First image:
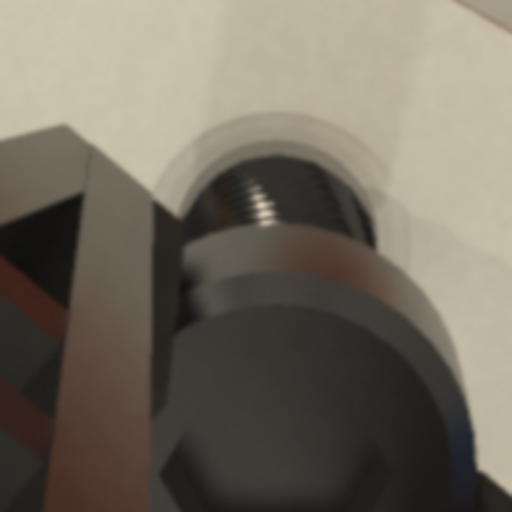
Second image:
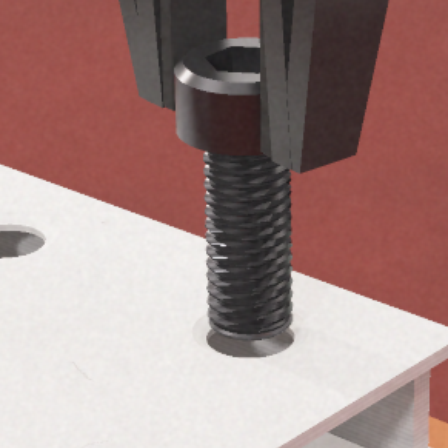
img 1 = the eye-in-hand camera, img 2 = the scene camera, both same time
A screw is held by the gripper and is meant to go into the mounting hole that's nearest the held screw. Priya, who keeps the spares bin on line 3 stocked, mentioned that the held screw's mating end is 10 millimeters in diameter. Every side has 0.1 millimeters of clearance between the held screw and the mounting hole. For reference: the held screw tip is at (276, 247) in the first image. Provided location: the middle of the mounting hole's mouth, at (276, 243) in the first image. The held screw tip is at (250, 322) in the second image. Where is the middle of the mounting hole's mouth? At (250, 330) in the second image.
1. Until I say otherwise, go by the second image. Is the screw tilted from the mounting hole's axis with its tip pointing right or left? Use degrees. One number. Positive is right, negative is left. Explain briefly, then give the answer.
Tip at (250, 322)
30 mm back along its center line: (245, 77)
If it were straight, that would be at (245, 76)
The difference has a component of 0.5 px left
At about 9.21 px/mm, that's 0.5 / 9.21 = 0.1 mm
Its tail end leans asin(0.1 / 30) = 0° that way
=> 0
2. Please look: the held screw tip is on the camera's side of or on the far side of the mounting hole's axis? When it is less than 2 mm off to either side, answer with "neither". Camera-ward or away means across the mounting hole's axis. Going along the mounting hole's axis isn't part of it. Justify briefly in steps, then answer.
The second image: tip at (250, 322), mounting hole at (250, 330)
The first image: tip at (276, 247), mounting hole at (276, 243)
Let g be the gap along the axis, d the offset away from the second image's camera, and s the offset to the right in the second image
s ≈ 0.0 mm
In the second image it looks 0.9 mm out along the axis: 0.89 g + 0.46 d = 0.9
In the first image it looks 0.2 mm out along the axis: 0.27 g - 0.95 d - 0.19 s = 0.2
Solving: g = 1.0 mm, d = 0.1 mm
=> neither
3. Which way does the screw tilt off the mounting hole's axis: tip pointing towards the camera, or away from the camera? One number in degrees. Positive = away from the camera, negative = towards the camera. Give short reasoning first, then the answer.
Tip at (250, 322)
30 mm back along its center line: (245, 77)
If it were straight, that would be at (245, 76)
The difference has a component of 0.1 px towards the camera
At about 3.35 px/mm, that's 0.1 / 3.35 = 0.0 mm
Its tail end leans asin(0.0 / 30) = 0° that way
=> 0
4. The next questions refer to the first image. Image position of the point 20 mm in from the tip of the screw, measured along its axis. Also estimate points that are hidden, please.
(276, 375)
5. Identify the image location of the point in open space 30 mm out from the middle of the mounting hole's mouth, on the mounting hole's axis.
(277, 448)
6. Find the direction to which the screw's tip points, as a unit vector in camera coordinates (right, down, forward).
[0.00, -0.12, 0.99]
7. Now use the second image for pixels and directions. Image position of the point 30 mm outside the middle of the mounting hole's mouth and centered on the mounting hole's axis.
(246, 85)
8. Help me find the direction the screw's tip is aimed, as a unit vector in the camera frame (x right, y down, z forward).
[0.01, 0.89, 0.46]
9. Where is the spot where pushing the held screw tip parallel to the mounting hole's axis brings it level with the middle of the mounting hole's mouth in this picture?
(250, 330)
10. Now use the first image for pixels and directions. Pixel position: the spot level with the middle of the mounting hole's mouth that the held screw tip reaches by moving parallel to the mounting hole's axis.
(276, 242)
